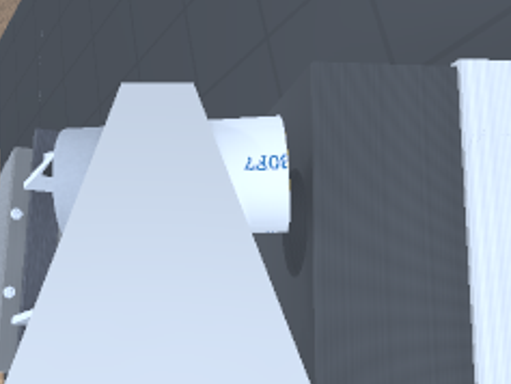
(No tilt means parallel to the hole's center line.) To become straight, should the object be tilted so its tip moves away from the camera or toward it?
It should be tilted so its tip moves away from the camera.
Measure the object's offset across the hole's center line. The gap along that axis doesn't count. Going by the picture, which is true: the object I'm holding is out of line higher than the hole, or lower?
higher
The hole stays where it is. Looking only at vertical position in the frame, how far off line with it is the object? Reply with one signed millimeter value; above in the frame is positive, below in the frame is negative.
+12 mm
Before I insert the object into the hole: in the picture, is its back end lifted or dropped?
Dropped
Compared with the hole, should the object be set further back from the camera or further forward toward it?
Further back
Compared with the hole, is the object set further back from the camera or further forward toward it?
Further forward
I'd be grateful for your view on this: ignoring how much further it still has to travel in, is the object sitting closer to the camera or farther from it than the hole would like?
closer
